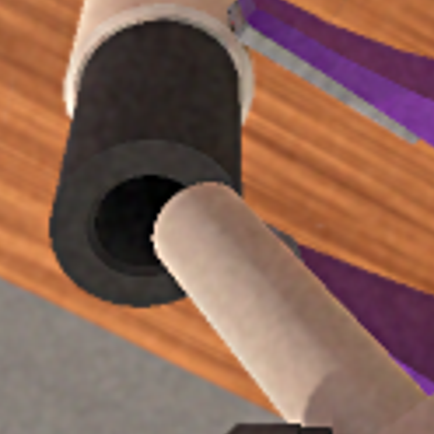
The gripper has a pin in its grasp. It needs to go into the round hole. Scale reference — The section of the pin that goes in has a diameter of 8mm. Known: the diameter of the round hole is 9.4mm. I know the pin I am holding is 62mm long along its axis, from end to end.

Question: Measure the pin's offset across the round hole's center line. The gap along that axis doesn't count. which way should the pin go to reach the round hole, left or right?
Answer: left
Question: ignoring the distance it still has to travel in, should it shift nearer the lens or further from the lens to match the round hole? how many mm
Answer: further from the lens, 6 mm
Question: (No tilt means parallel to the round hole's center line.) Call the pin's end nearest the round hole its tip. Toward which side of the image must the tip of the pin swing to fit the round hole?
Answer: Right
